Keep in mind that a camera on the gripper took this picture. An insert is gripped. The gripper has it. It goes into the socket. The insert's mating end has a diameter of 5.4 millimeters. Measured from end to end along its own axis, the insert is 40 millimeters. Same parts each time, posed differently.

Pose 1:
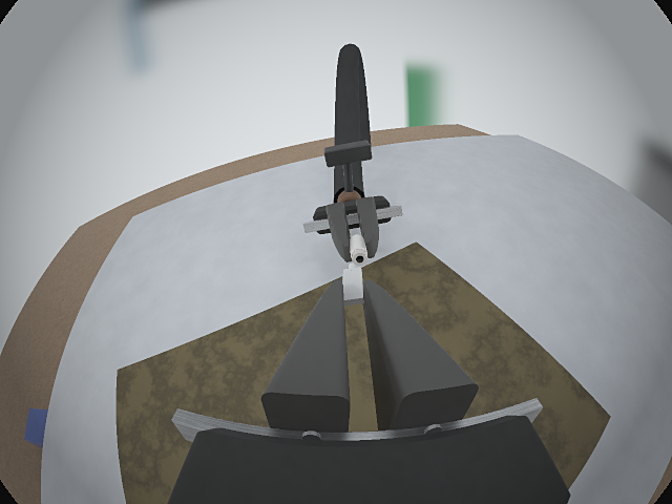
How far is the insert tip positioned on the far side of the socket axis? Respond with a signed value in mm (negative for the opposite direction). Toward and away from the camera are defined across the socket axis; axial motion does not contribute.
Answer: -3.0

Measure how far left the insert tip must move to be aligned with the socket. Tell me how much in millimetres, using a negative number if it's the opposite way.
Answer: -6.4
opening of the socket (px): [359, 259]
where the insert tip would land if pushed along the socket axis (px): [351, 256]
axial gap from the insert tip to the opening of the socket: 15.8 mm

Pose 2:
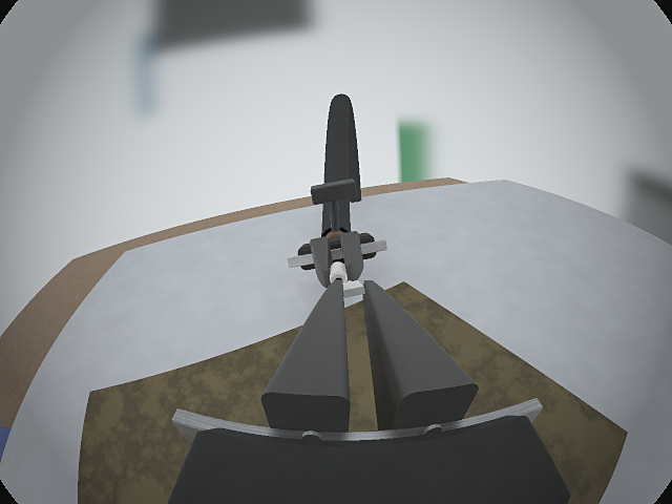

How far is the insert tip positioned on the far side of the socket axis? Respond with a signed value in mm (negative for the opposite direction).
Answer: 2.0

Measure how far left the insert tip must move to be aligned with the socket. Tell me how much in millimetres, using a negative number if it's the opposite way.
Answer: 8.0
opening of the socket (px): [338, 281]
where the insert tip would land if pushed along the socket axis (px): [349, 282]

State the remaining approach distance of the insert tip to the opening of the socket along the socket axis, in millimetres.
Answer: Can't tell exactly at this size: about 0 to 7 mm. A closer look would settle it.

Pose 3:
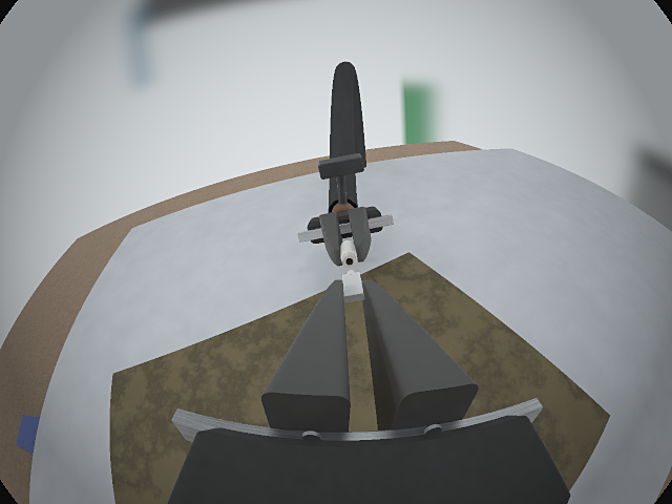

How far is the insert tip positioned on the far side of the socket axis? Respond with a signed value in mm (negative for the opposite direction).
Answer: 0.0

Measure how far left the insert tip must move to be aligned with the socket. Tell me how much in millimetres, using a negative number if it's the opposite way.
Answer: 0.0
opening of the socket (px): [349, 261]
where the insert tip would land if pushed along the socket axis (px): [349, 261]
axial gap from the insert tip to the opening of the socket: 23.4 mm

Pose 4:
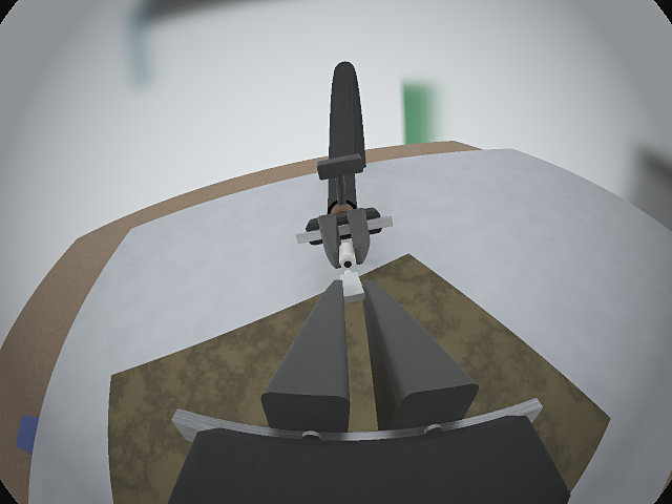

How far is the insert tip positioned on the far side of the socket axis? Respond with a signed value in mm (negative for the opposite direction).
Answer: -1.0

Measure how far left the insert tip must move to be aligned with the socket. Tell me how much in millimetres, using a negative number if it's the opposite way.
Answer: -0.7
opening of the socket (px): [347, 264]
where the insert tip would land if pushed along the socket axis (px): [346, 263]
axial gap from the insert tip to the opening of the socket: 19.8 mm

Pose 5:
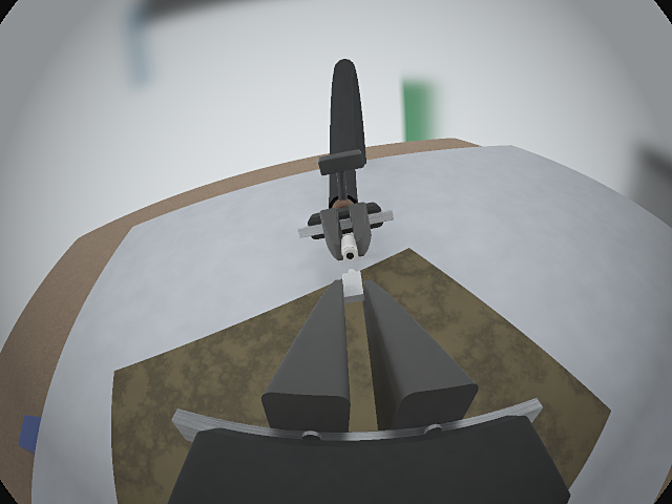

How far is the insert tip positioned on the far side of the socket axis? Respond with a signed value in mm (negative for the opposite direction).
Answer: 2.9

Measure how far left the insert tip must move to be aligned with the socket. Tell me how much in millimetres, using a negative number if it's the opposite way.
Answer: -0.6
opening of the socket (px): [350, 255]
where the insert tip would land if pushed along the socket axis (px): [349, 259]

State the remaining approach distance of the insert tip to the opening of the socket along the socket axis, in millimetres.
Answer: Can't tell exactly at this size: about 7 to 30 mm. A closer look would settle it.

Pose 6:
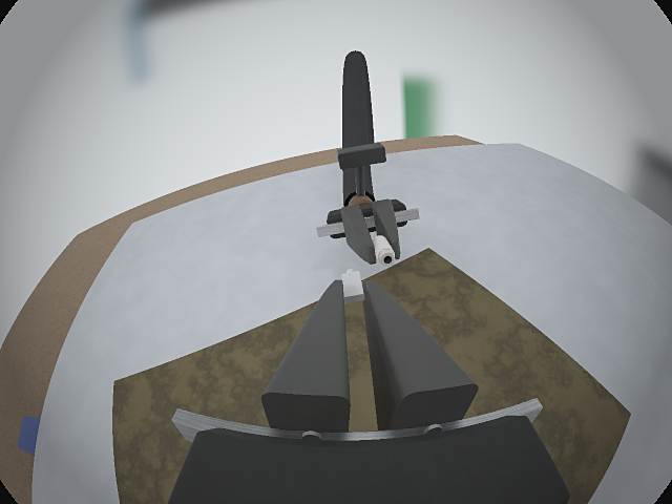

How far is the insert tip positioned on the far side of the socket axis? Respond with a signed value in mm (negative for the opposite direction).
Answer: 0.4

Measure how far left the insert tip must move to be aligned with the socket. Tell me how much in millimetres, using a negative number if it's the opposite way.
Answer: -29.5
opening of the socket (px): [387, 259]
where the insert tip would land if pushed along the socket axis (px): [350, 271]
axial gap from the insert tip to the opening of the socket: 0.2 mm

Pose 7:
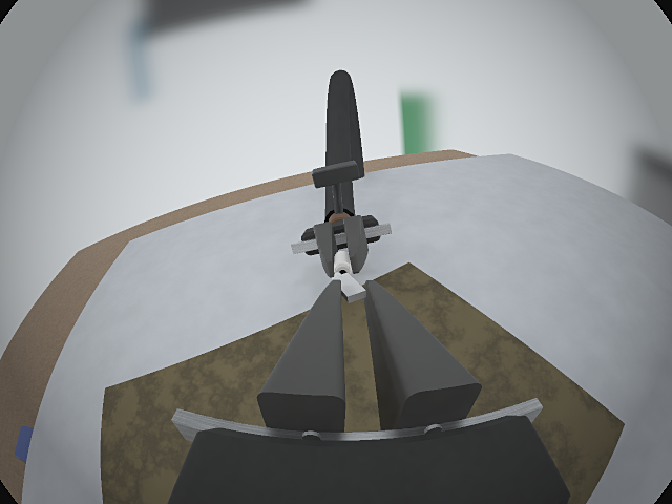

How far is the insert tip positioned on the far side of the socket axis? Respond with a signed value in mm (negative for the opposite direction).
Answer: -1.1

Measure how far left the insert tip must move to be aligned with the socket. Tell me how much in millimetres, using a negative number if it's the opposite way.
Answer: -4.4
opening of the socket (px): [342, 273]
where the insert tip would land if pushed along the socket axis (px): [337, 272]
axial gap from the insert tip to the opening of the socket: 6.1 mm

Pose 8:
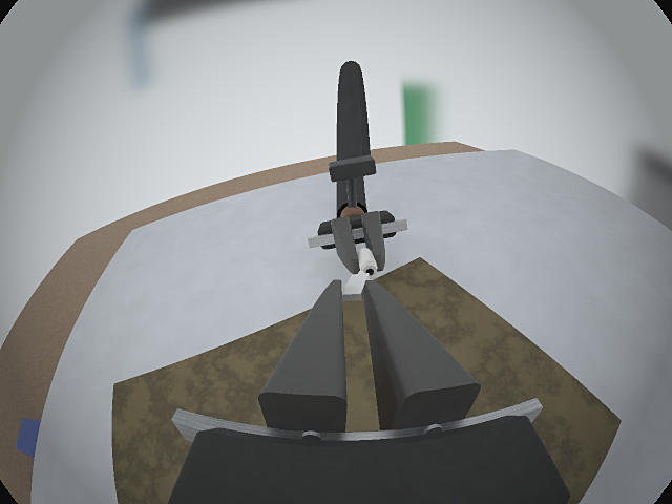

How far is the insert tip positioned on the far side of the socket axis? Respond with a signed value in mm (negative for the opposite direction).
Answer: -4.2

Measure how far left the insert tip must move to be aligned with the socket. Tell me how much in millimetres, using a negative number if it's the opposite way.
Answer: -6.3
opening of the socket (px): [369, 272]
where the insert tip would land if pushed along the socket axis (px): [361, 269]
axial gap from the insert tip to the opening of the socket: 8.1 mm
